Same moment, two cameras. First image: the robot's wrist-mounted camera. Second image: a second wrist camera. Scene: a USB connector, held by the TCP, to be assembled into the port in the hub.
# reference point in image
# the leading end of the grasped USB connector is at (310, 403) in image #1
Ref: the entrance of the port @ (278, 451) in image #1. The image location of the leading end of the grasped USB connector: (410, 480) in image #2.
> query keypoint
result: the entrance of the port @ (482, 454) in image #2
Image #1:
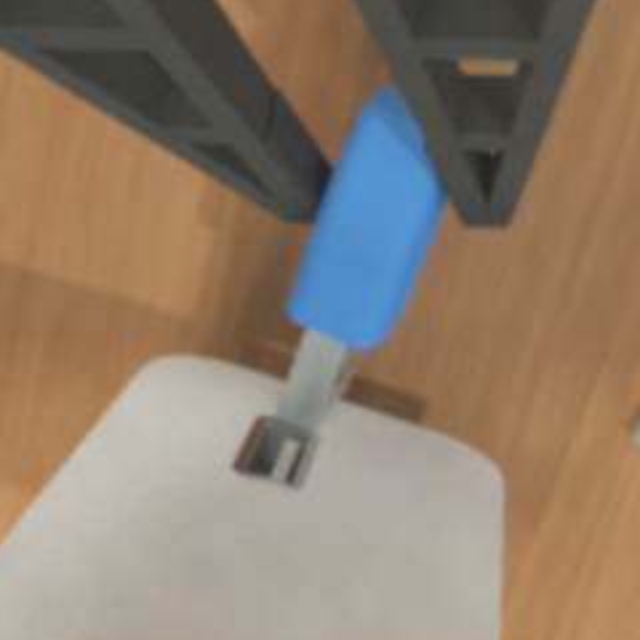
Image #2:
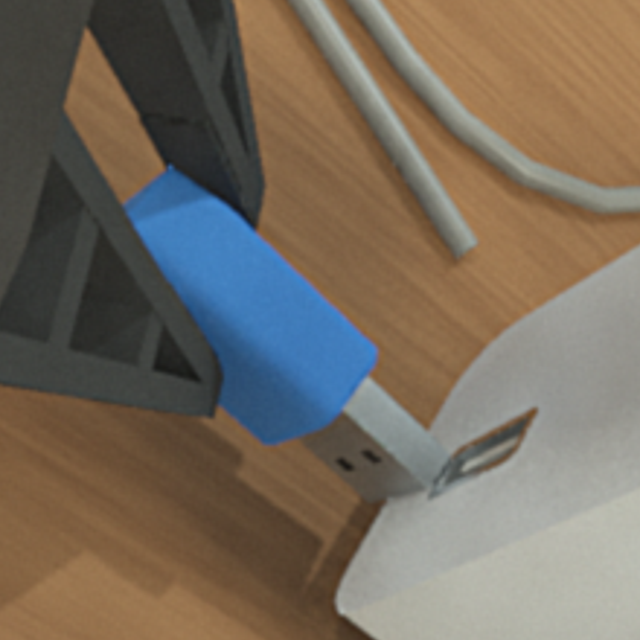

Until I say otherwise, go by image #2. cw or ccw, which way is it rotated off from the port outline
cw

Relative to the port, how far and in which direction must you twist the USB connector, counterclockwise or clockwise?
Twist it 8° counterclockwise.

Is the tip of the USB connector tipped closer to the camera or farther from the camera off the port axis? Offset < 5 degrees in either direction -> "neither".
neither

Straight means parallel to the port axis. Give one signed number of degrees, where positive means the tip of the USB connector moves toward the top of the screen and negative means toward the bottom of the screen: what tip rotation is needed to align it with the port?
2

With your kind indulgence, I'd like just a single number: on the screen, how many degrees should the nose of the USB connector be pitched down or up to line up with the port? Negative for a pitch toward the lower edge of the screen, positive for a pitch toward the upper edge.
+2°

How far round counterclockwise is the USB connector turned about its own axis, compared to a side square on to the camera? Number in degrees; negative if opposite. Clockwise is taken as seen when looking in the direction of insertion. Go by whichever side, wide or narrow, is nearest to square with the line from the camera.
27

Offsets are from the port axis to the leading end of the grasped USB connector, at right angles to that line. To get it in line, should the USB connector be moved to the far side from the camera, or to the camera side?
To the camera side, 10.9 mm.
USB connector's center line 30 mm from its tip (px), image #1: (400, 168)
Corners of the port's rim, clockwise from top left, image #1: (266, 419), (312, 434), (292, 485), (241, 470)
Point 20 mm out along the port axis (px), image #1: (342, 281)
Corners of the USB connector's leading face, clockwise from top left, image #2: (391, 472), (453, 454), (431, 489), (369, 505)
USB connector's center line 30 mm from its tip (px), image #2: (179, 269)
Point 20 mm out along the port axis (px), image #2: (318, 311)
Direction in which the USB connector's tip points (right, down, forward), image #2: [0.64, 0.64, 0.42]
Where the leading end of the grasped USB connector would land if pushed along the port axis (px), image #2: (414, 483)
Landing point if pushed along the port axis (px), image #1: (309, 407)
